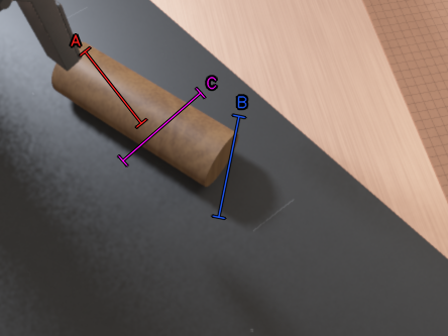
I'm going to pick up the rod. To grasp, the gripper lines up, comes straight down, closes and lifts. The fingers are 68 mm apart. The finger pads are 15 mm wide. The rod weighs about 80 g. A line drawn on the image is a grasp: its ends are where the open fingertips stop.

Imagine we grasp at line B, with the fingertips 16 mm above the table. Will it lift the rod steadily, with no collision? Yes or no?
No
